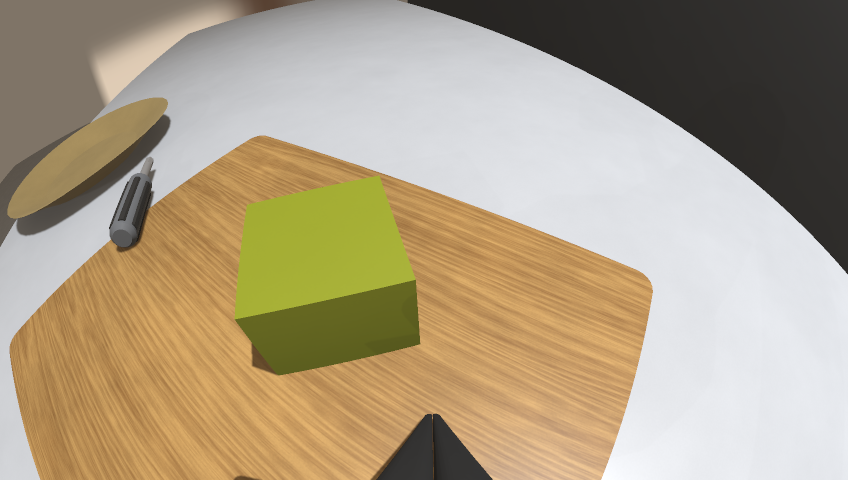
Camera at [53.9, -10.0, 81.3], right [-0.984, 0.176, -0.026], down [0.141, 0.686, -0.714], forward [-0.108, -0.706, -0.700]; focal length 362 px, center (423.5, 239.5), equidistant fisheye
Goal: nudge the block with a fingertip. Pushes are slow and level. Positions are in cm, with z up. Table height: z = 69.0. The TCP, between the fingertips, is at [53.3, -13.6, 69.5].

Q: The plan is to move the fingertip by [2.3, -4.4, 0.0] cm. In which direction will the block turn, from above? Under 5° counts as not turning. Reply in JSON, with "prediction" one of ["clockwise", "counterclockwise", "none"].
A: {"prediction": "none"}

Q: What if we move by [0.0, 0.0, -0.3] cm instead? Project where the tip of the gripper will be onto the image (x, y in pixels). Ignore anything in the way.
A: [432, 421]
